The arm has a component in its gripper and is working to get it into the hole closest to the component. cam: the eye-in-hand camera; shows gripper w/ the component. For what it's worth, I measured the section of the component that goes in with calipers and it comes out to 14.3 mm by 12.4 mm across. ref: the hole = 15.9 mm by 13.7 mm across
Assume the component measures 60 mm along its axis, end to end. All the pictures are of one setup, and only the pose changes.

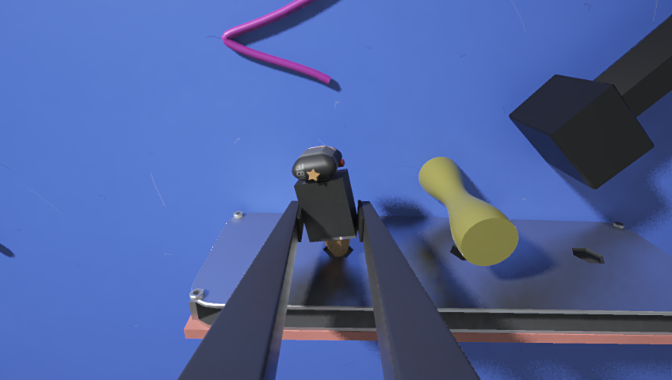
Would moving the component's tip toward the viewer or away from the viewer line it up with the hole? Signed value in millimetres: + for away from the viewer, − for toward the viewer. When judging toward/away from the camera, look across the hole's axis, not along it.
4.7
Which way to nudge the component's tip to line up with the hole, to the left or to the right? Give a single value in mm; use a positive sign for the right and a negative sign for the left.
-1.0
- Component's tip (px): [340, 252]

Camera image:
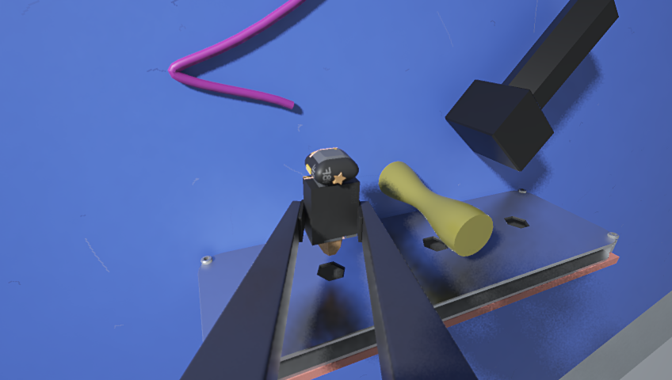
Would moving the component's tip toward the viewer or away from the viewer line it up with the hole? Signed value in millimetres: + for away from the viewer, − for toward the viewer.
-1.6
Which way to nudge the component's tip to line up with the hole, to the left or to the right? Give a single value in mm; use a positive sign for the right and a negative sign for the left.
0.6
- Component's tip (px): [330, 251]

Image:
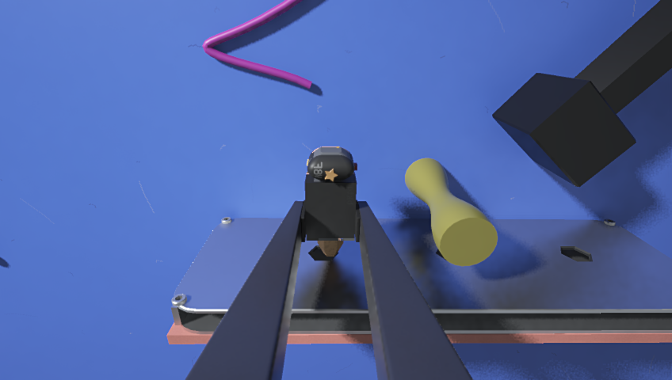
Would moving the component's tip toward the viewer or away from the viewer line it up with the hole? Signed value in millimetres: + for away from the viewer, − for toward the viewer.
3.6
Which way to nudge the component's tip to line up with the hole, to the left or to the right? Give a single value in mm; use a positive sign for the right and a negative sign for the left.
-3.9
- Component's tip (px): [330, 253]

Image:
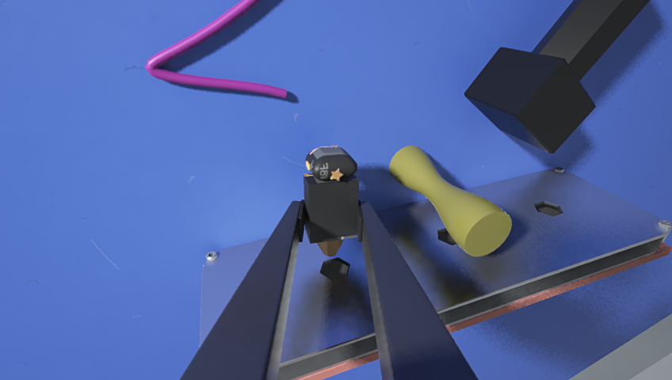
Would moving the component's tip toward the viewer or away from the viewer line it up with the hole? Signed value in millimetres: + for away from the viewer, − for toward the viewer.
-6.7
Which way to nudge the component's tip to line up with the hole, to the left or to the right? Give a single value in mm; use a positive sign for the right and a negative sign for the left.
1.8
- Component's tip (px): [330, 253]

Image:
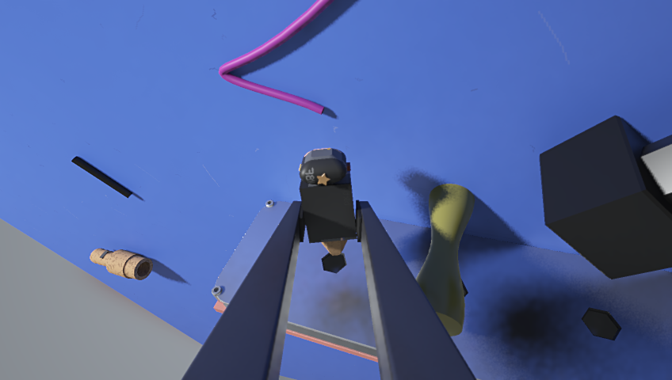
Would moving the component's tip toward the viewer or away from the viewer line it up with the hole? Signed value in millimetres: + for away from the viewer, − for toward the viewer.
11.3
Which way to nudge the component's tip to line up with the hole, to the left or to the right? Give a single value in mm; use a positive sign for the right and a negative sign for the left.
-2.5
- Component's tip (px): [335, 251]

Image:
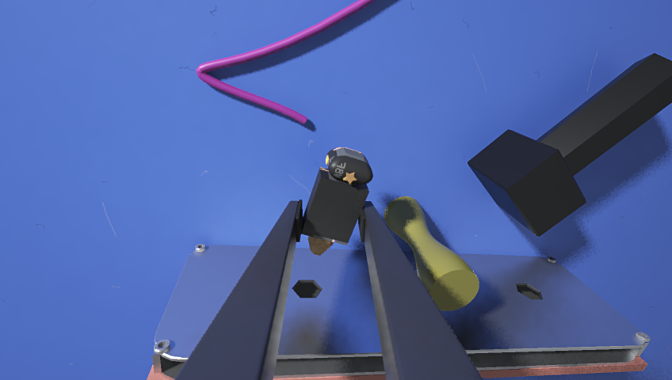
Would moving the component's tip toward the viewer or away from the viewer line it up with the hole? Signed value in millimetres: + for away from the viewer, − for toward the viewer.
-3.7
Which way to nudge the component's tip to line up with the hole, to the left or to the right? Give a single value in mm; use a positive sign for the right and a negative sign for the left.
-2.3
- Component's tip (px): [316, 251]

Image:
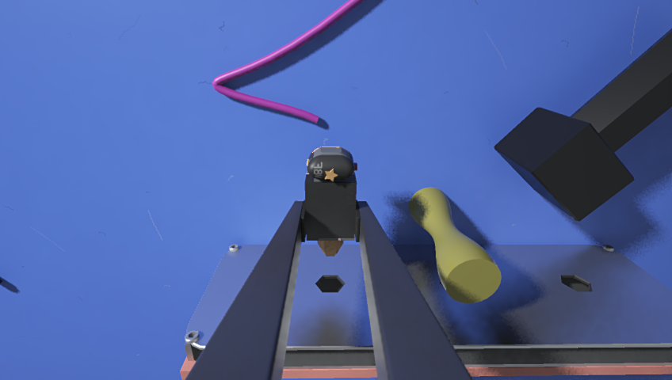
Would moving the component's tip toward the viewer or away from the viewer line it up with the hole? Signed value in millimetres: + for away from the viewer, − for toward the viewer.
0.0
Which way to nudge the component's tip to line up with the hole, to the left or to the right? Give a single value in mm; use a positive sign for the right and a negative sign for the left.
0.0
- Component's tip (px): [330, 253]
